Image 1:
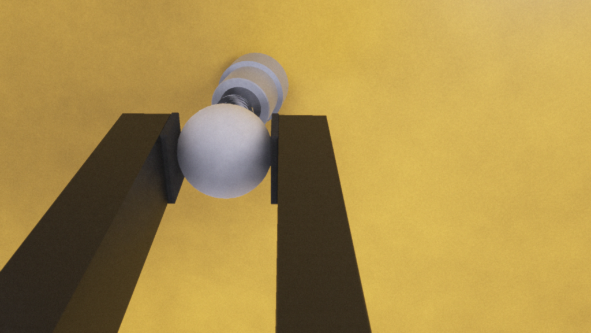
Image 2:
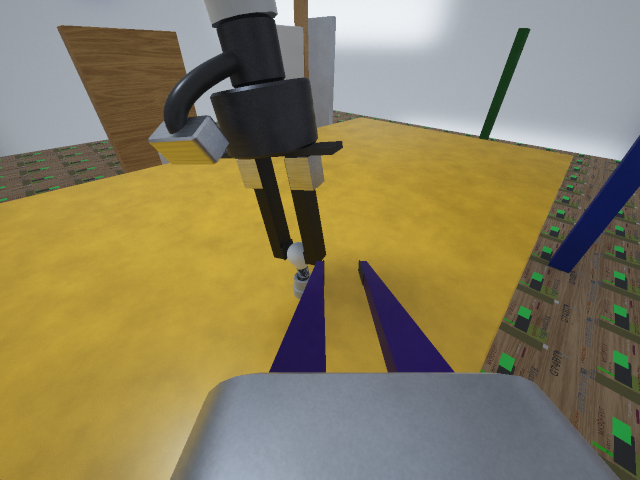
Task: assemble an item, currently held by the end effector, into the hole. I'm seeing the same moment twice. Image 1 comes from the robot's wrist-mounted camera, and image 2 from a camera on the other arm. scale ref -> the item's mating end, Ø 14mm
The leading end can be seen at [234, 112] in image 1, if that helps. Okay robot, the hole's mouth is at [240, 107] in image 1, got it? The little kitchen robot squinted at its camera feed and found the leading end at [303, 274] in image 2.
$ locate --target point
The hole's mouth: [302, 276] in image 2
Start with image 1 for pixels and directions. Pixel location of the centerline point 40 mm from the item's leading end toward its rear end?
[222, 165]

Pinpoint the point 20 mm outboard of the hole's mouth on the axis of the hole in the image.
[224, 129]

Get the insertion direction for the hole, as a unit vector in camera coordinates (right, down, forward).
[0.16, -0.45, 0.88]

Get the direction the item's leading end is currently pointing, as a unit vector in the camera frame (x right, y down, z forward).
[-0.02, -0.47, 0.88]

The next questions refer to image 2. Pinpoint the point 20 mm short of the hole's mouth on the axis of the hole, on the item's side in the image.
[302, 264]

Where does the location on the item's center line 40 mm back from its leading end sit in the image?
[297, 247]

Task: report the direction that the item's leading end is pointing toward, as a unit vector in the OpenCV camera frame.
[0.15, 0.85, 0.51]

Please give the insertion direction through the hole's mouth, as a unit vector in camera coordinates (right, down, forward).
[-0.01, 0.81, 0.59]

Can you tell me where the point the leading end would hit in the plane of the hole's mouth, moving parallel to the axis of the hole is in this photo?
[304, 276]

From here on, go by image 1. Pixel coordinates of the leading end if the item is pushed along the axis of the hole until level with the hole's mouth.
[236, 109]

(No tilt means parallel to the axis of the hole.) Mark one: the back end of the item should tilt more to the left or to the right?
left

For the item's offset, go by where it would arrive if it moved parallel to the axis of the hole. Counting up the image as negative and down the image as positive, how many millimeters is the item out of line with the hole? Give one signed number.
+0.7 mm

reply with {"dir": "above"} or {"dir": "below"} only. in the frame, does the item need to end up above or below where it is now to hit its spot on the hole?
{"dir": "above"}
